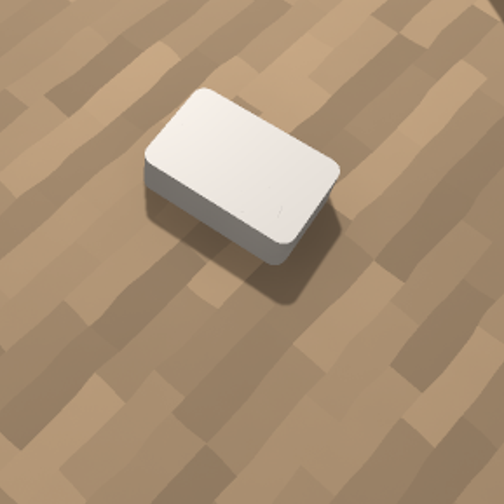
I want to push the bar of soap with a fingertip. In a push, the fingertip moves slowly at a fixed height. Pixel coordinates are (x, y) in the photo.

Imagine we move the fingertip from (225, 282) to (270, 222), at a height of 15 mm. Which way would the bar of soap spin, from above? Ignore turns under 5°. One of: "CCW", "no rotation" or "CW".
CCW
